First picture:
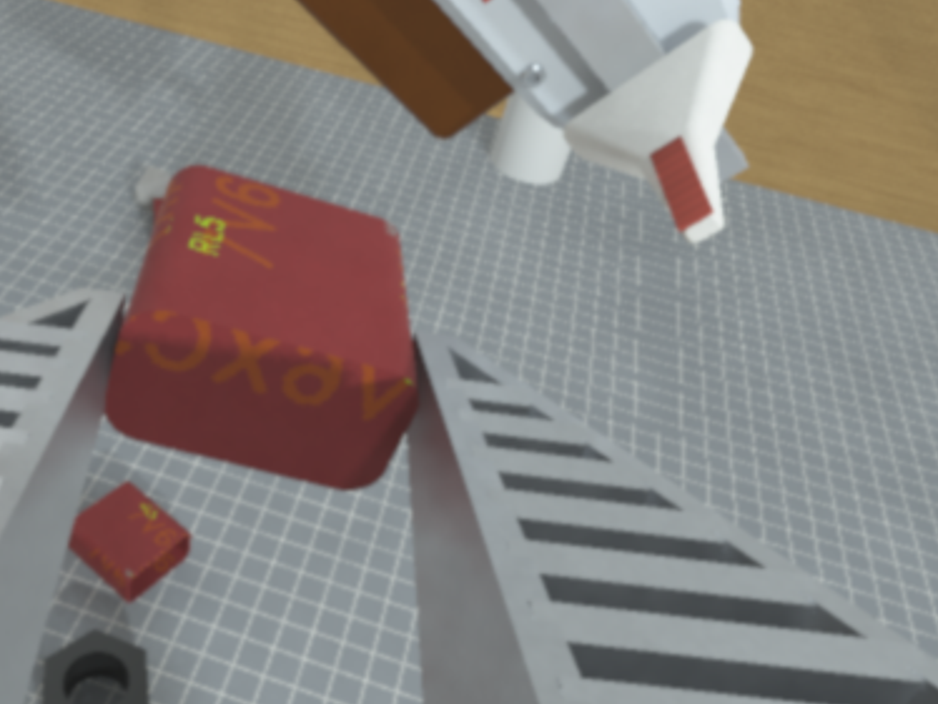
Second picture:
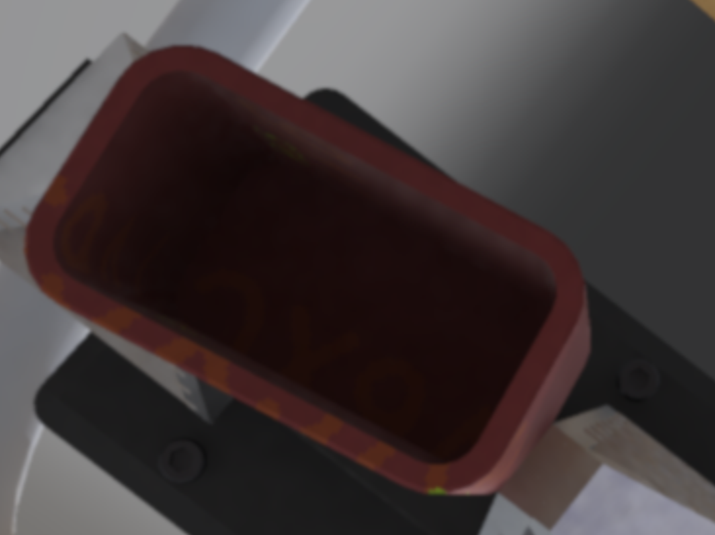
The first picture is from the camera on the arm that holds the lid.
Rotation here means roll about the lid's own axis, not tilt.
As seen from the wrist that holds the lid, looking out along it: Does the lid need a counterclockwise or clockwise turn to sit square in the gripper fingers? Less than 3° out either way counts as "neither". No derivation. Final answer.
counterclockwise
